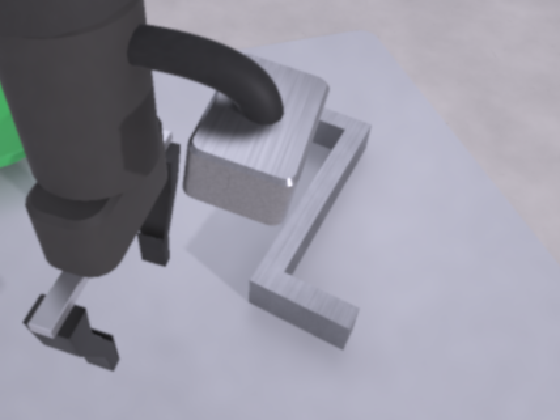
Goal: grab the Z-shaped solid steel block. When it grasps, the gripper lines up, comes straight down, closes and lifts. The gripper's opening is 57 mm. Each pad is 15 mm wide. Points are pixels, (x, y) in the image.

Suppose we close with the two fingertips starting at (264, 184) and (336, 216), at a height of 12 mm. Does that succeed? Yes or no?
Yes
